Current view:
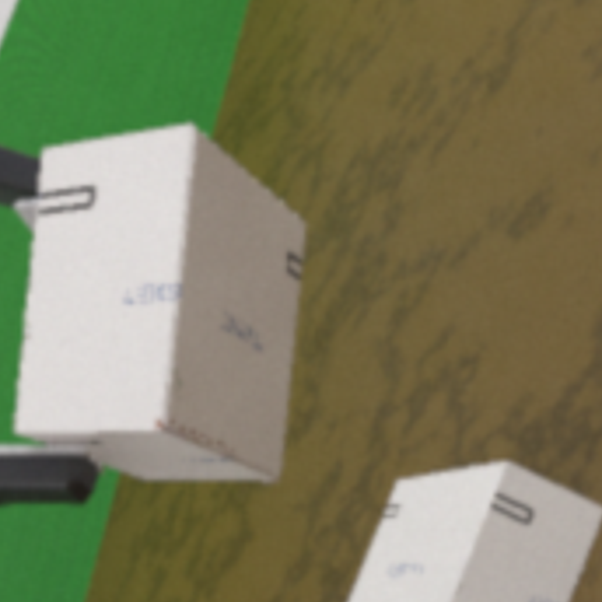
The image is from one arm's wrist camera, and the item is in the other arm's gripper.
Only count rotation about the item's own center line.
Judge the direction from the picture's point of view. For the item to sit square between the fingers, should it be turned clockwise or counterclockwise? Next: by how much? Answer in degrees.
19 deg clockwise
